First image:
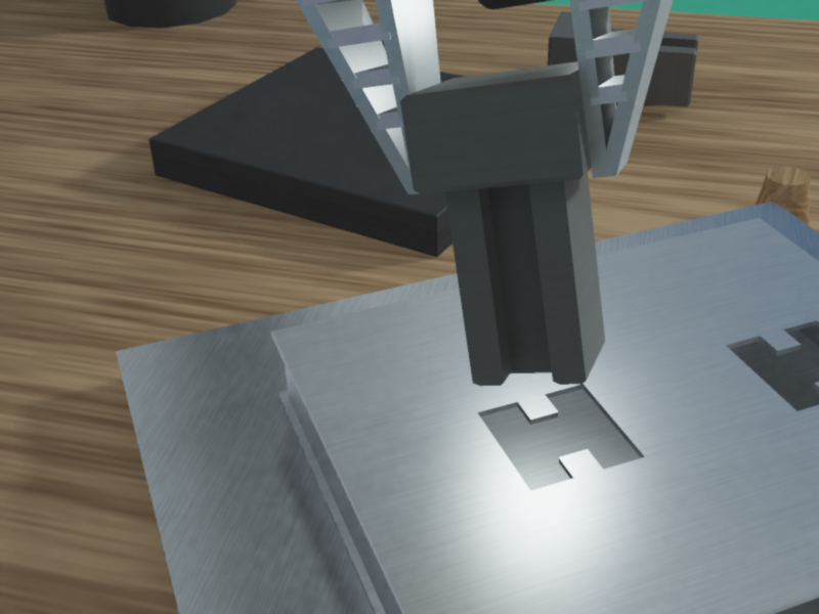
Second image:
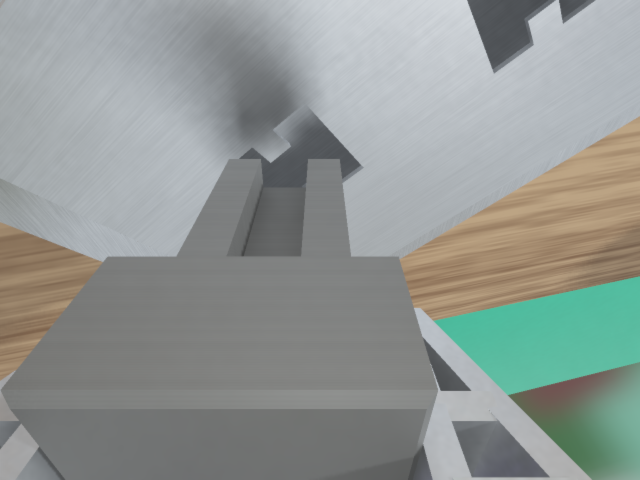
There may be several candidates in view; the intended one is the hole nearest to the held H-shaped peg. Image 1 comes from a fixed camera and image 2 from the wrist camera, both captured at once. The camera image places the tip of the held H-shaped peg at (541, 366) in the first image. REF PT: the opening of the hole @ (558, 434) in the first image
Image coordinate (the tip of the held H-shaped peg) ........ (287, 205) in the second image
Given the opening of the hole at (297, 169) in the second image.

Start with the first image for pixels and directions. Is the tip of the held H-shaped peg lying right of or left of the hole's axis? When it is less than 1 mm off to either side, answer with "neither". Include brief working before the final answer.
Tip at (541, 366), hole at (558, 434)
Gap along the axis ≈ 16.8 mm
Pushed straight in, it lands at (538, 422)
Its miss has a component of 21.2 px left
Scale that way ≈ 4.29 px/mm
Offset = 21.2 / 4.29 = 4.9 mm
=> left
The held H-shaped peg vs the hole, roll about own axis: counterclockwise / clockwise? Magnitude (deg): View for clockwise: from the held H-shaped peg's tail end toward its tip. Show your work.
Across its tip, its midline runs from (493, 367) to (591, 365)
Matched to the hole, that would run from (495, 378) to (585, 354)
So it's rolled about 39° clockwise
=> clockwise, 39°
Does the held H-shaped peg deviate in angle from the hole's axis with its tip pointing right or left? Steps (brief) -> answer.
Tip at (541, 366)
50 mm back along its center line: (514, 148)
If it were straight, that would be at (553, 168)
The difference has a component of 41.8 px left
At about 4.84 px/mm, that's 41.8 / 4.84 = 8.6 mm
Its tail end leans asin(8.6 / 50) = 10° that way, so its tip points right
=> right
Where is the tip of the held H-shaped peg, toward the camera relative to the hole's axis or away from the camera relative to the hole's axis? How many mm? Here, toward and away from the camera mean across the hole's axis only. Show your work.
The first image: tip at (541, 366), hole at (558, 434)
The second image: tip at (287, 205), hole at (297, 169)
Let g be the gap along the axis, d the offset away from the first image's camera, and s the offset to the right in the first image
s ≈ -5.0 mm
In the first image it looks 14.9 mm out along the axis: 0.75 g + 0.66 d + 0.01 s = 14.9
In the second image it looks 7.8 mm out along the axis: 0.63 g - 0.78 d + 0.04 s = 7.8
Solving: g = 16.9 mm, d = 3.4 mm
=> away, 3.4 mm
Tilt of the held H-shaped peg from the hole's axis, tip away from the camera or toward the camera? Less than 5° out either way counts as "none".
toward
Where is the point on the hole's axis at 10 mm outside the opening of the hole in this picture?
(561, 400)
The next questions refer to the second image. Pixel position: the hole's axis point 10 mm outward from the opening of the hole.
(303, 192)
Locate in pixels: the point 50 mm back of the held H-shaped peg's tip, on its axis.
(261, 376)
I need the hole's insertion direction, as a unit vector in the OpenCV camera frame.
[-0.22, -0.74, 0.64]
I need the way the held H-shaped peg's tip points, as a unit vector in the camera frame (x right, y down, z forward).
[0.00, -0.55, 0.83]
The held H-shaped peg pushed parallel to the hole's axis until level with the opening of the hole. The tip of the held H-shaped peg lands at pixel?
(277, 164)
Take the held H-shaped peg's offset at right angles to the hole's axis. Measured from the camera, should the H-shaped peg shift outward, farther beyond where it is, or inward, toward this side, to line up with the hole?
Outward
